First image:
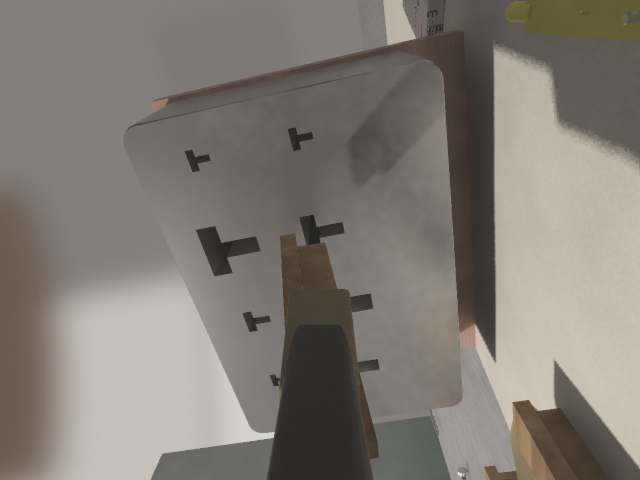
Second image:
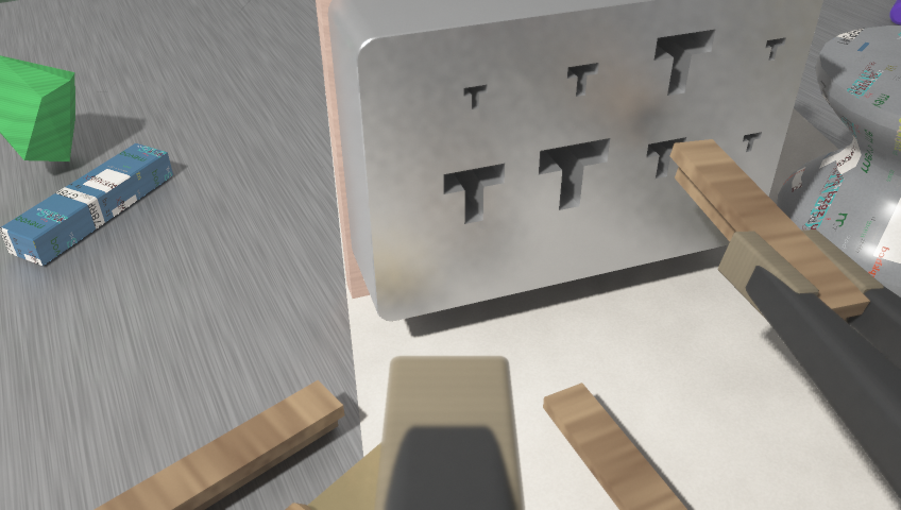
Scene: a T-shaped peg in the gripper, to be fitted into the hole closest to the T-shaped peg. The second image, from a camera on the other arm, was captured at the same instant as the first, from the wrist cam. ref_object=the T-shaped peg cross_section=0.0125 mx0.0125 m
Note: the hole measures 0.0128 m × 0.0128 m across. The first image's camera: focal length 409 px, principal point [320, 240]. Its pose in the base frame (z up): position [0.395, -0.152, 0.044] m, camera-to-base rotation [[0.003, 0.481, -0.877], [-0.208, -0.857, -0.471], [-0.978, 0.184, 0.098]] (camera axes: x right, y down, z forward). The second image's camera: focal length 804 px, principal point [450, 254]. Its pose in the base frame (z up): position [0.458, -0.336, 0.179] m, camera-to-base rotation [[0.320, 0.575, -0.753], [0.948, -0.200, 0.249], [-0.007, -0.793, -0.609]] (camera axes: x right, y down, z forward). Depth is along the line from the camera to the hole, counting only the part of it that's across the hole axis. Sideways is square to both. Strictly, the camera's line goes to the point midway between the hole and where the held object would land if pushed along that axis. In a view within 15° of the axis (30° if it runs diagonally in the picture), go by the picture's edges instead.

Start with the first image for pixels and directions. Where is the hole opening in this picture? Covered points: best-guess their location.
[323, 231]
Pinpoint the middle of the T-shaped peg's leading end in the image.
[304, 251]
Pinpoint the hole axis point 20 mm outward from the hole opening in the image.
[324, 265]
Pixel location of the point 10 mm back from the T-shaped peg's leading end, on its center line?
[307, 268]
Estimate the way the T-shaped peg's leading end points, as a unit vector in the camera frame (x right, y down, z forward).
[-0.11, -0.45, 0.88]
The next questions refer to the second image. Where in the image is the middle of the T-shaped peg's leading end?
[686, 159]
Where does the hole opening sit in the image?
[664, 159]
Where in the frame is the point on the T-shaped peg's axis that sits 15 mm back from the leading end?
[715, 191]
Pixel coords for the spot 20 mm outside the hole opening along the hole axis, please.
[701, 194]
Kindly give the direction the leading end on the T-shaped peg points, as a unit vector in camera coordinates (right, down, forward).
[-0.32, -0.66, 0.68]
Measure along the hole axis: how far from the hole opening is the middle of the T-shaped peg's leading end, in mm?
10.4 mm
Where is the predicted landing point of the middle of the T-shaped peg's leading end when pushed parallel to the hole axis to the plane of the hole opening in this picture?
[667, 142]
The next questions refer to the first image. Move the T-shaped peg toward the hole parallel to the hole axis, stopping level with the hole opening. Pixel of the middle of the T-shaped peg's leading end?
[305, 234]
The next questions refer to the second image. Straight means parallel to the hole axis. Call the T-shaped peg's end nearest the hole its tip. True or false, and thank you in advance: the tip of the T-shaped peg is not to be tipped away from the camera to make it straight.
False
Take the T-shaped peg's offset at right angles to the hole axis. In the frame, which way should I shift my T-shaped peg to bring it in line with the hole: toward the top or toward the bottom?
bottom
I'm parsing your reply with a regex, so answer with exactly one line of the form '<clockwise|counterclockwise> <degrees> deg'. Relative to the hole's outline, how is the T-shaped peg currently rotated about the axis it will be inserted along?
clockwise 5.2 deg
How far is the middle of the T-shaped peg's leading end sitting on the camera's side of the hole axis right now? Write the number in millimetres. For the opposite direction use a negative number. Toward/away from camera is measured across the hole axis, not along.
3.9
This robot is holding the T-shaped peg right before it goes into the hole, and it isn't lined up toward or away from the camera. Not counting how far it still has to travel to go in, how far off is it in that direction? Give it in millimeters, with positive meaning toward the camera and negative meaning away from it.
+3.9 mm
